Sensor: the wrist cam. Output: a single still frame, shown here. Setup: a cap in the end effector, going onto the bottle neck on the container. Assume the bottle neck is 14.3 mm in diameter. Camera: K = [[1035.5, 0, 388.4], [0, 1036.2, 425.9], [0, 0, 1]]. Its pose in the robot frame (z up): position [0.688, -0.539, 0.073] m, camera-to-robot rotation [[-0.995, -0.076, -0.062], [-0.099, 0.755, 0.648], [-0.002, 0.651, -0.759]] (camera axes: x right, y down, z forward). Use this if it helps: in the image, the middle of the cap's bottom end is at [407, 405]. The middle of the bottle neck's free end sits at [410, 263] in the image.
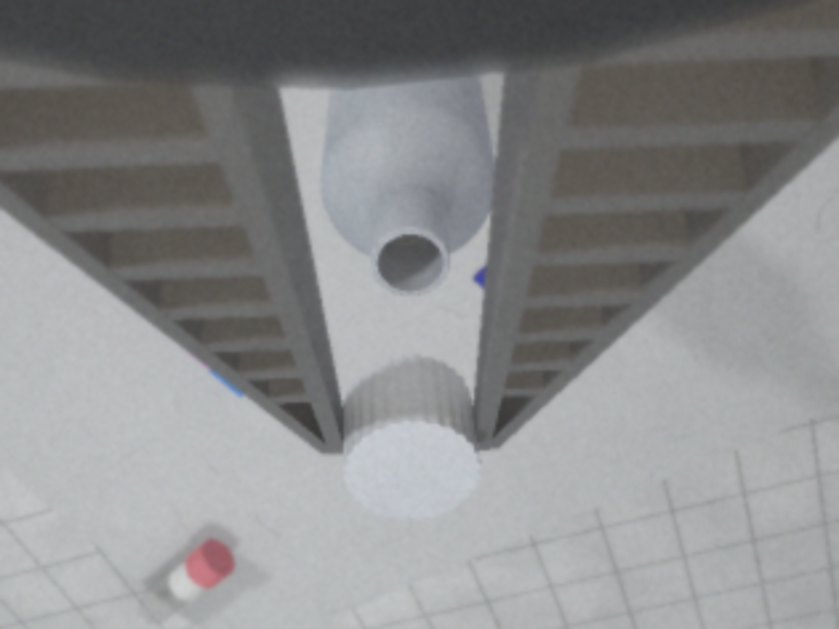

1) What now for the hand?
Tilt the cap's back end 2 degrees to the left, pivoting on its leading end. Shift the cap 1 mm to the right and 8 mm toward the viewer. Then guide it straight on.
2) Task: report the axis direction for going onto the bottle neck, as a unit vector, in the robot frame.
[0.00, 0.00, -1.00]
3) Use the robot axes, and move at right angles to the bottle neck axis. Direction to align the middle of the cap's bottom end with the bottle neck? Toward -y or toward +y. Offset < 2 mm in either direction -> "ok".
-y
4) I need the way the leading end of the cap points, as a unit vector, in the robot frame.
[0.04, -0.01, -1.00]
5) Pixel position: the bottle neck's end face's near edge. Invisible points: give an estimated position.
[409, 227]
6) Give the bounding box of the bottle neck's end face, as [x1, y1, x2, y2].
[370, 227, 450, 297]
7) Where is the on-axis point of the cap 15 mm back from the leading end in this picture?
[412, 469]
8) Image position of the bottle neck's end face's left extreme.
[370, 264]
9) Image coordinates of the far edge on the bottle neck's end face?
[410, 297]
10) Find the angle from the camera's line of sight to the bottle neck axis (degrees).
32 degrees
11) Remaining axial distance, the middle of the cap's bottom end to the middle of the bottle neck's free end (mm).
30 mm
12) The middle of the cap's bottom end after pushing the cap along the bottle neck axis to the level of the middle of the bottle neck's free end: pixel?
[405, 300]
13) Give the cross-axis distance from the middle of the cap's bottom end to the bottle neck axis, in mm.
8 mm
